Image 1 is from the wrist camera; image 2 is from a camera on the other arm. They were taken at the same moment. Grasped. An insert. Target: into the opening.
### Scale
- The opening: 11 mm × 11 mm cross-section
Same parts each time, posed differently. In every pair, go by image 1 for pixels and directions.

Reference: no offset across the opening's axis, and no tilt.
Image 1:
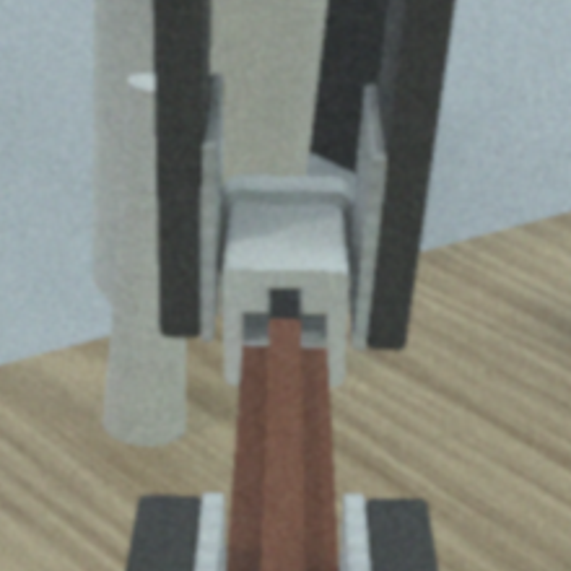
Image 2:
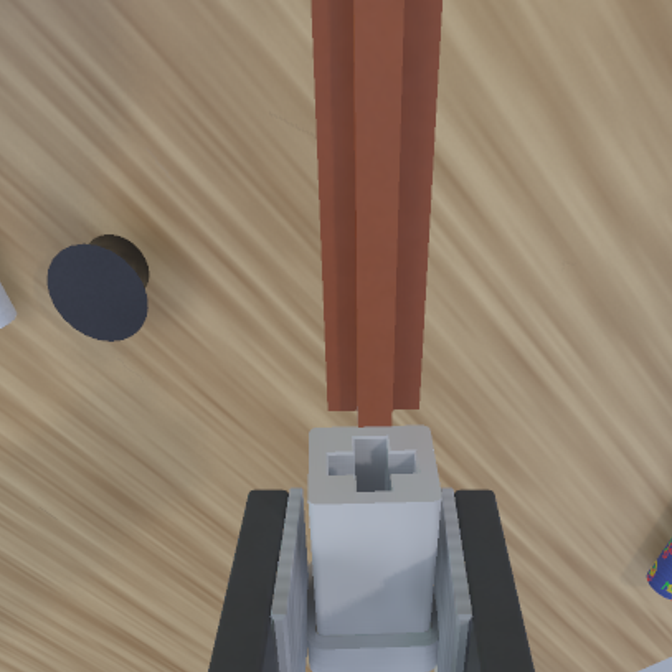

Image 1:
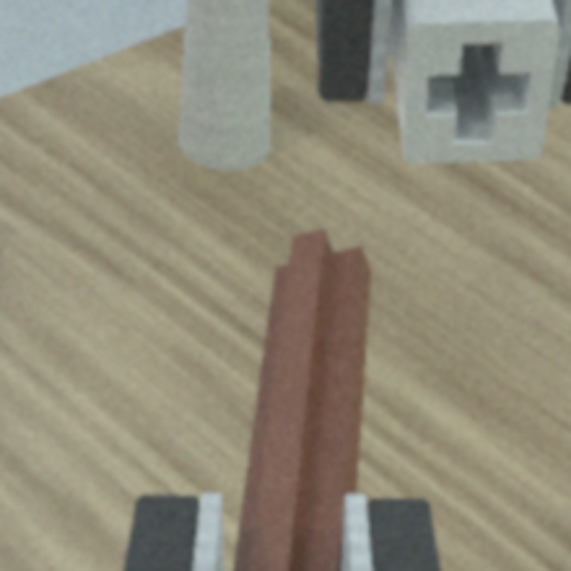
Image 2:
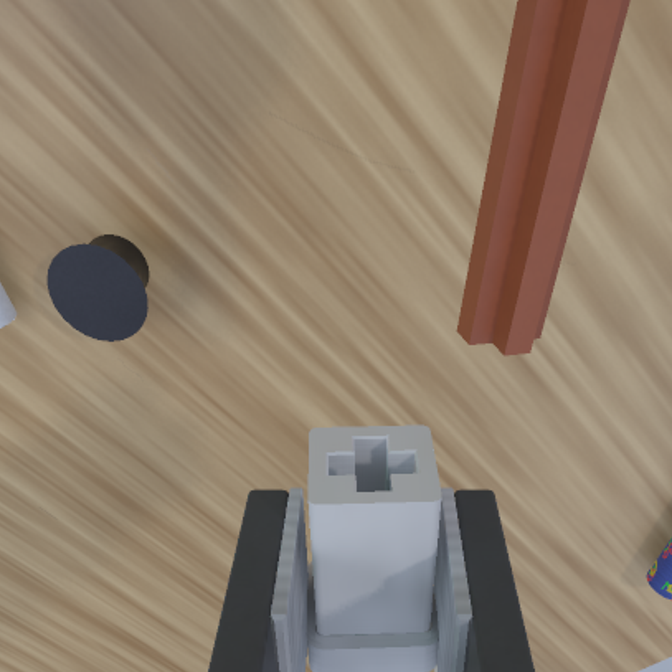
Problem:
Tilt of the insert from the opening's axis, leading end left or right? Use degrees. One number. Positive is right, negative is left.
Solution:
5.2
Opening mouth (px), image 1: (478, 94)
